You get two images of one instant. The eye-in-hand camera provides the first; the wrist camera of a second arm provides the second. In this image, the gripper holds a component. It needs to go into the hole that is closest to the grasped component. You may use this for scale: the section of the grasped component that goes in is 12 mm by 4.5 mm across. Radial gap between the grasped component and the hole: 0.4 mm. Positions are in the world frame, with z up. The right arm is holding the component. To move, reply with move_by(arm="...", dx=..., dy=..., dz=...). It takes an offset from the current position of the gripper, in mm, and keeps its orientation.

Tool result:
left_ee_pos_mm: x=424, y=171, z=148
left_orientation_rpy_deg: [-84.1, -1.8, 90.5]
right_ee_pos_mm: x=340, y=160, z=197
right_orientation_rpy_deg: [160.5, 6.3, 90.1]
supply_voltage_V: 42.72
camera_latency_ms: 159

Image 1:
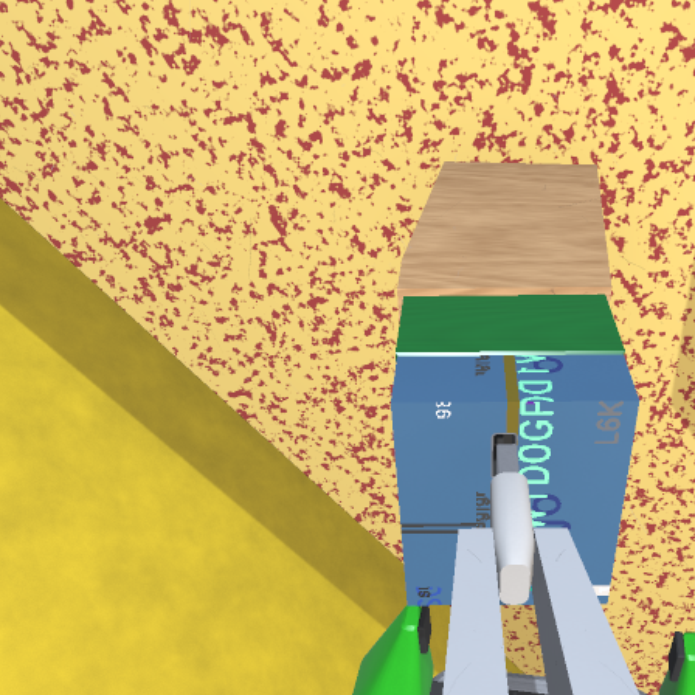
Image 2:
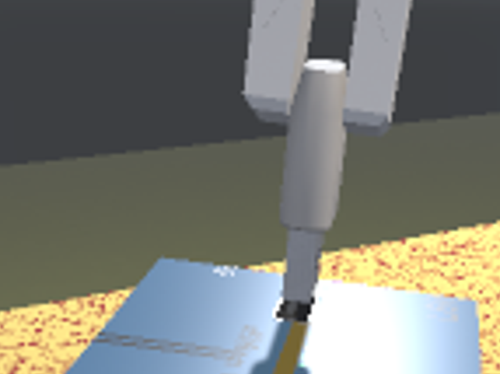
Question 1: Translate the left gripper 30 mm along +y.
move_by(arm="left", dx=0, dy=30, dz=0)
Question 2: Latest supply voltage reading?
42.72 V
